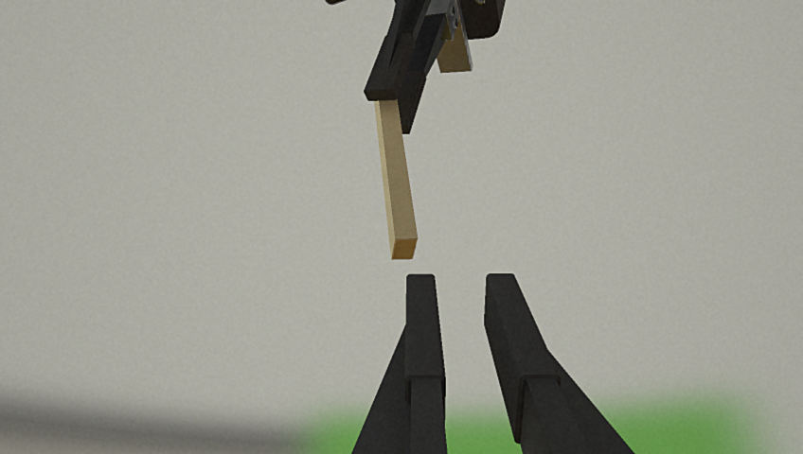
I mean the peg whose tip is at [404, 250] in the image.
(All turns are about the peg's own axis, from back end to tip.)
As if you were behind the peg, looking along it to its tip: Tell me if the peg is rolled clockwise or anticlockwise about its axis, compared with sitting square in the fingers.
anticlockwise
